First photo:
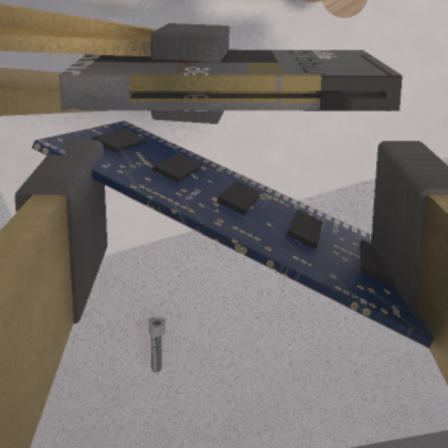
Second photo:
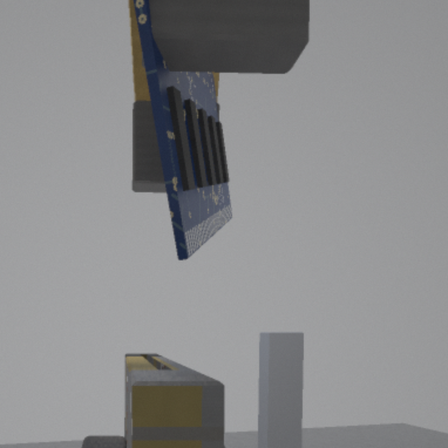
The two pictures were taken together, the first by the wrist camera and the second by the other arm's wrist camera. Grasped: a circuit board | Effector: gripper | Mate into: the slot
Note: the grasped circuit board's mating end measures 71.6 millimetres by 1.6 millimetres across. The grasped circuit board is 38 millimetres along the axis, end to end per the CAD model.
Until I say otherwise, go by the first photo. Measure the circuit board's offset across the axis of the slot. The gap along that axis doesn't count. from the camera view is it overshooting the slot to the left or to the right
to the left
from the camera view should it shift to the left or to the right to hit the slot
to the right
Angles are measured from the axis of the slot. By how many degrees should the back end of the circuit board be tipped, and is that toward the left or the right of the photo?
12.0°, toward the right.
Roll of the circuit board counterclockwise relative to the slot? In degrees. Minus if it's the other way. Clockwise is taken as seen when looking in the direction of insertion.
-20.0
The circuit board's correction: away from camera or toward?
Toward the camera.
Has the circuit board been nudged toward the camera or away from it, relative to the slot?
Away from it
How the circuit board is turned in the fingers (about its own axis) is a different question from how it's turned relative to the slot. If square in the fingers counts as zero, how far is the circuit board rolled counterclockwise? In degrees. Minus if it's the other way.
-21.7
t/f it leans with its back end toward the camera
true
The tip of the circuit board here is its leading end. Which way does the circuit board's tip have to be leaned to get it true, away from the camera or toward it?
Toward
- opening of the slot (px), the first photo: (257, 94)
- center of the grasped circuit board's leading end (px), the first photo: (255, 184)
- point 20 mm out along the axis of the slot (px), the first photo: (264, 116)
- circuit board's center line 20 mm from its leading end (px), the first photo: (235, 206)
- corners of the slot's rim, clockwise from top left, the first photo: (132, 90), (383, 91), (382, 98), (132, 98)
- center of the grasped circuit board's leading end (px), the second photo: (213, 233)
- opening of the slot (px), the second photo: (150, 359)
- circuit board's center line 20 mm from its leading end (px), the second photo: (199, 137)
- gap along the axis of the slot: 0.0284 m
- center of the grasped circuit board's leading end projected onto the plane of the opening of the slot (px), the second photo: (212, 360)
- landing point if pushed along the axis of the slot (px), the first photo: (247, 141)
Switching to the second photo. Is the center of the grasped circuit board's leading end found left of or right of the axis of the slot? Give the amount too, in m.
0.0140 m right
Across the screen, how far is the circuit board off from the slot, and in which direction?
14.0 mm to the right
